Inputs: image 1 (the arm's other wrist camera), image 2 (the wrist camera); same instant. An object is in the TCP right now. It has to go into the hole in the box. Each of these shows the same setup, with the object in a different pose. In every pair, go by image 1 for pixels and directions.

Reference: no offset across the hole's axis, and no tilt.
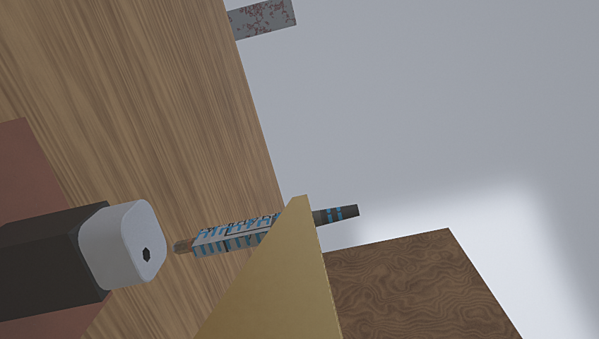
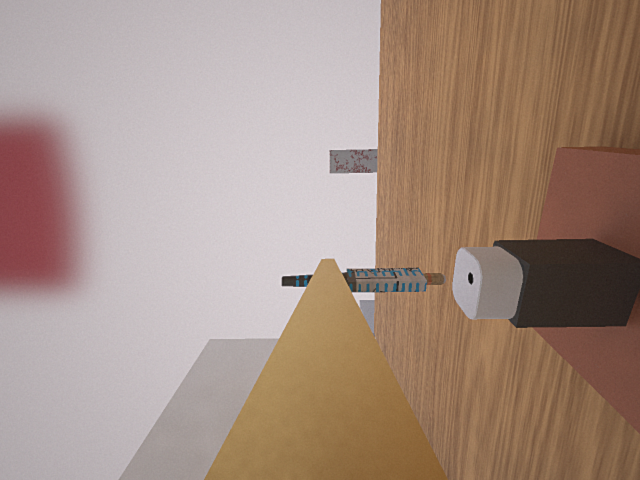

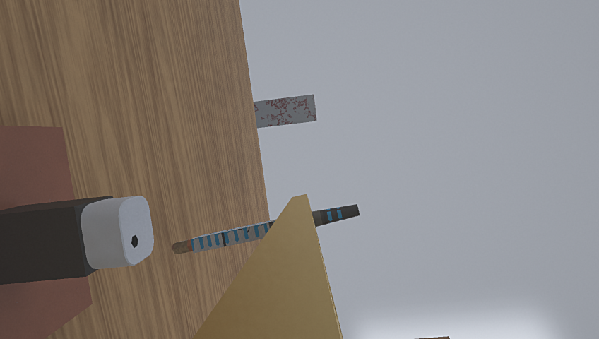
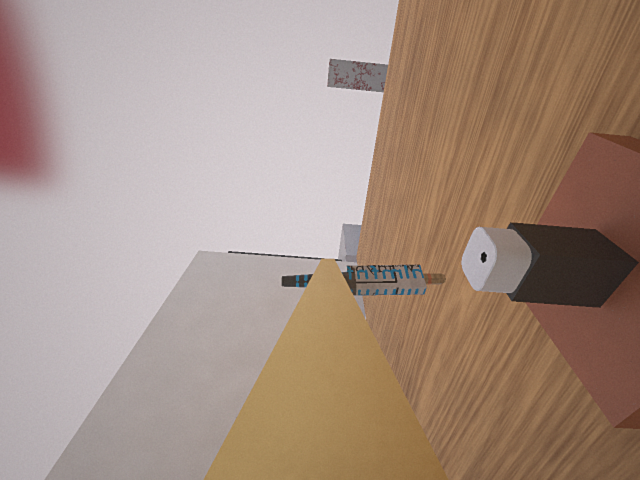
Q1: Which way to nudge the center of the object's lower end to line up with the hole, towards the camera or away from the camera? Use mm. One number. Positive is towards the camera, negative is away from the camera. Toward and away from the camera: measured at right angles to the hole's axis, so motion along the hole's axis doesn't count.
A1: -15.5

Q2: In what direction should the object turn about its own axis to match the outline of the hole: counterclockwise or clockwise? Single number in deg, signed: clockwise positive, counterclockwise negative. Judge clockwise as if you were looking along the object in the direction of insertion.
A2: -8.6

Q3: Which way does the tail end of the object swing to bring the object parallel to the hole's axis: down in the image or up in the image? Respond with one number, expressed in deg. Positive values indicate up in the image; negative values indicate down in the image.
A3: -6.1
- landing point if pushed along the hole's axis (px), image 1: x=111, y=254
